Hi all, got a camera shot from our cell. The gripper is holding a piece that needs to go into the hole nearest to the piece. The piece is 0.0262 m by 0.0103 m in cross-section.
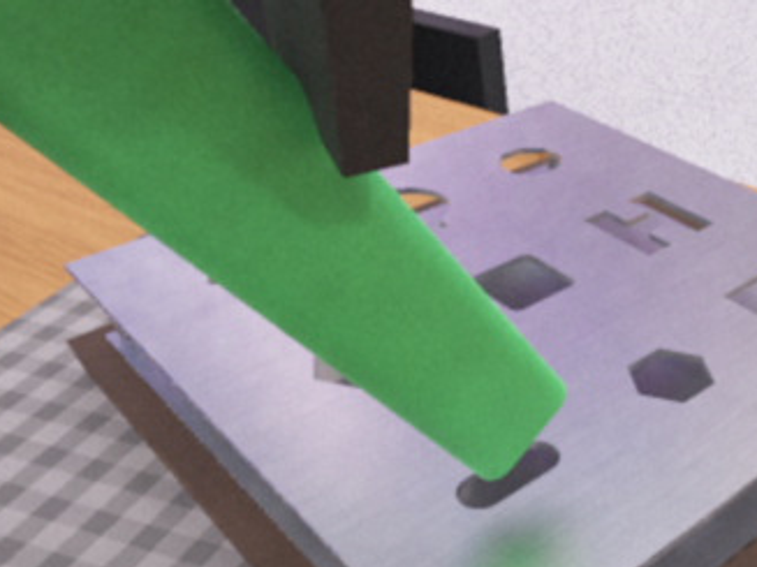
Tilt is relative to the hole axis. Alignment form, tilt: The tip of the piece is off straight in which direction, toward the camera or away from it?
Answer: The tip is off straight by 16° away from the camera.
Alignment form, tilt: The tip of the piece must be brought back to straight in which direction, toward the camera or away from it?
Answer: The tip must be brought back 16° toward the camera.
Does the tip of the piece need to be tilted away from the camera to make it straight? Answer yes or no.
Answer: no
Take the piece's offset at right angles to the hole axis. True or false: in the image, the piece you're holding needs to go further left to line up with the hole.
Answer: True
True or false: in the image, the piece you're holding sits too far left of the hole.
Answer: False
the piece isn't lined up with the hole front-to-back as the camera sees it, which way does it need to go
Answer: back, away from the camera
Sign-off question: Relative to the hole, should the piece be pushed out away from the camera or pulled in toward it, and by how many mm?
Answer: Out away from the camera, 4 mm
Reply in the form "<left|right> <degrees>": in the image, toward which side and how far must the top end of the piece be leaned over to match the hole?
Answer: right 25
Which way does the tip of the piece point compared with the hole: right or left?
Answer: Right
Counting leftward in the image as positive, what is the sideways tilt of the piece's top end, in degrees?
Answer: 25°
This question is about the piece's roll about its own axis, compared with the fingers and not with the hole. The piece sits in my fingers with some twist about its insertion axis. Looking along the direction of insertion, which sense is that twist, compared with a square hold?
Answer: Counterclockwise
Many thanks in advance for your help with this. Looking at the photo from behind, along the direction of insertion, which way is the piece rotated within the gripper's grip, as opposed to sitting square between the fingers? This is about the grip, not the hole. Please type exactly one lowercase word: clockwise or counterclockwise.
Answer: counterclockwise
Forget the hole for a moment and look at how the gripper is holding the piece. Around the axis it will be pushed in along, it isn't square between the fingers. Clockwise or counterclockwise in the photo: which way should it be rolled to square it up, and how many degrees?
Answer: clockwise, 11 degrees
